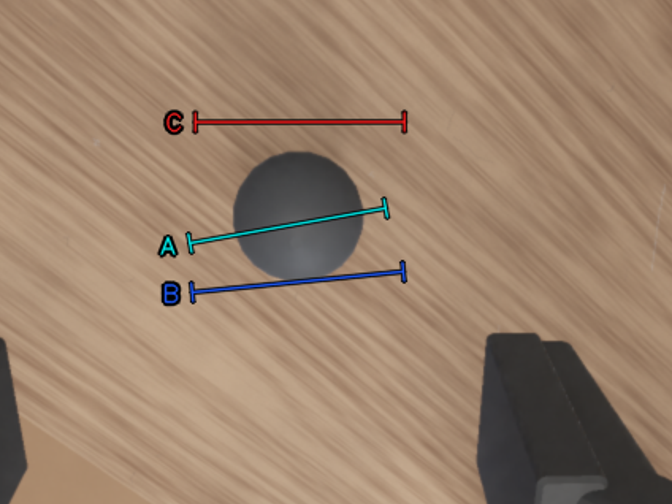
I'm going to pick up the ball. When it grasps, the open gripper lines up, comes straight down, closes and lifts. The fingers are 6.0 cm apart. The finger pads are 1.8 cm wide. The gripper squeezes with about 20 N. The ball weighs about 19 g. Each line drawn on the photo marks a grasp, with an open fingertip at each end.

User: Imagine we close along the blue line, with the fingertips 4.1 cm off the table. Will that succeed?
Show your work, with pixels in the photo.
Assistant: Open fingertips: (192, 292) and (403, 271)
Way in: clear.
Between the pads: nothing. They close 0.2 cm short of it.
Answer: No.
